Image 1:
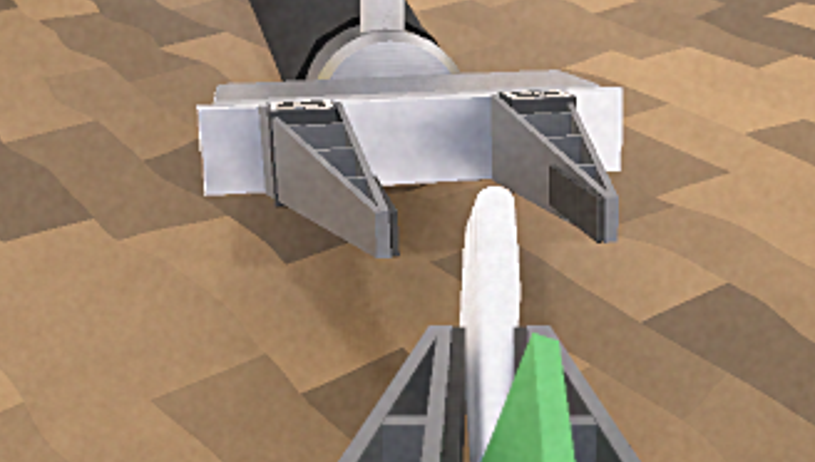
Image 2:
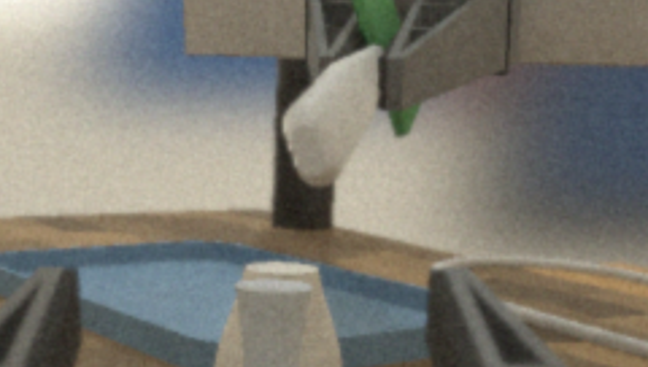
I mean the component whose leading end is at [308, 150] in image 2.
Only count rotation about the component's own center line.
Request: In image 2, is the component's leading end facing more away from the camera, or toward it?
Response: toward

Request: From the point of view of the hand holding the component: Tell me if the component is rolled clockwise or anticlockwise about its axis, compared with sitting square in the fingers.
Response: clockwise
